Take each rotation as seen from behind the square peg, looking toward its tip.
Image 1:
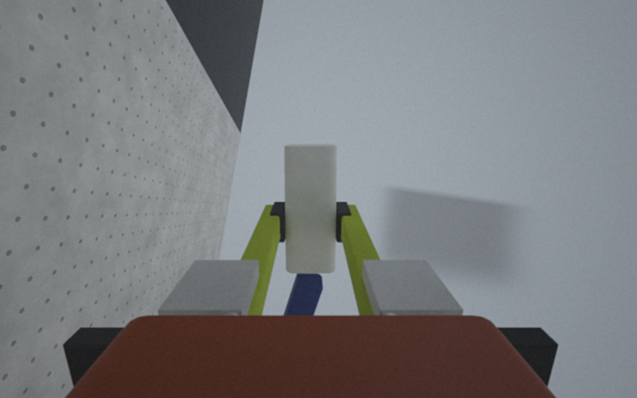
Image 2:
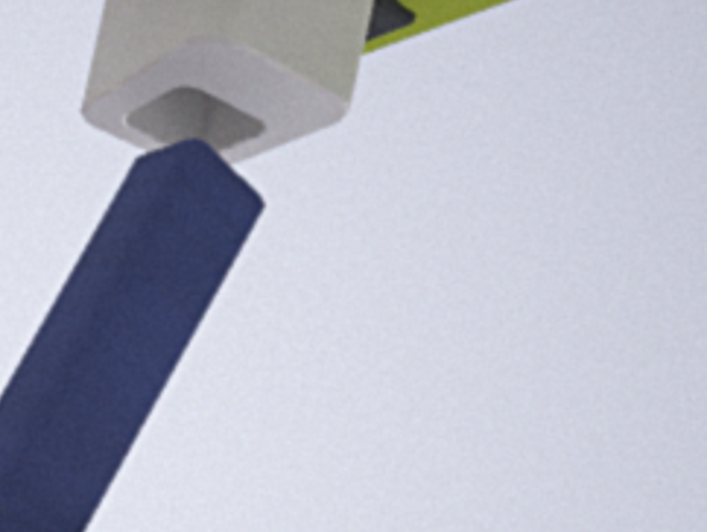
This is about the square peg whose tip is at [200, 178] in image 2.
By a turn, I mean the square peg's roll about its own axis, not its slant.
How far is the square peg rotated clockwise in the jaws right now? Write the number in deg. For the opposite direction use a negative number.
27
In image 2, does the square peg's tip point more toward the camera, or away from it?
Away
